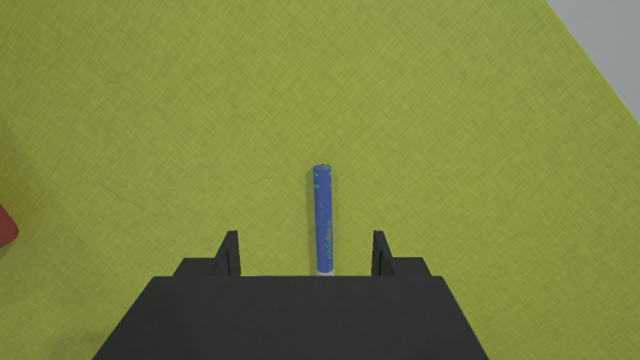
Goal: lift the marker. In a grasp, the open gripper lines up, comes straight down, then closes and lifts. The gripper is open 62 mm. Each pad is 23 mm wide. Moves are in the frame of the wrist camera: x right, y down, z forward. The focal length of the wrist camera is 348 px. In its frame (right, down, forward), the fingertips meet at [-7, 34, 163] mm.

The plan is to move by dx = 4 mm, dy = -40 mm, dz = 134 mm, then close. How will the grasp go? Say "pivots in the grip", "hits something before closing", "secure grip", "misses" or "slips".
secure grip

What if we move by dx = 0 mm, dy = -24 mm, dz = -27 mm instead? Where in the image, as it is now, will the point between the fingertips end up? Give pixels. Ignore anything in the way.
[303, 204]

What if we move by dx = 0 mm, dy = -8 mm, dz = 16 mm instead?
[307, 230]
